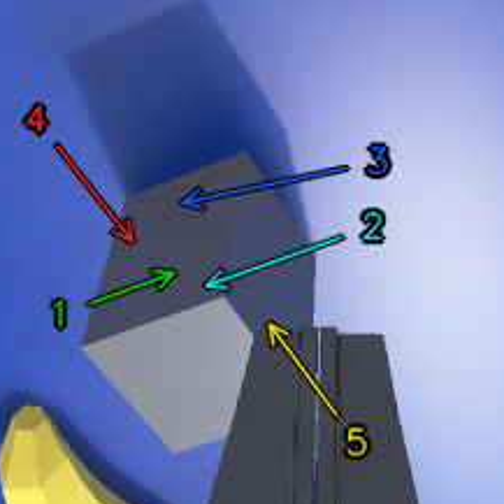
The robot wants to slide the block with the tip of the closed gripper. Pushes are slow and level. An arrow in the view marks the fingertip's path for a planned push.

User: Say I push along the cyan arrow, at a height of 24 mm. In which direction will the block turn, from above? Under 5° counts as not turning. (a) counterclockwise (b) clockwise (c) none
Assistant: a
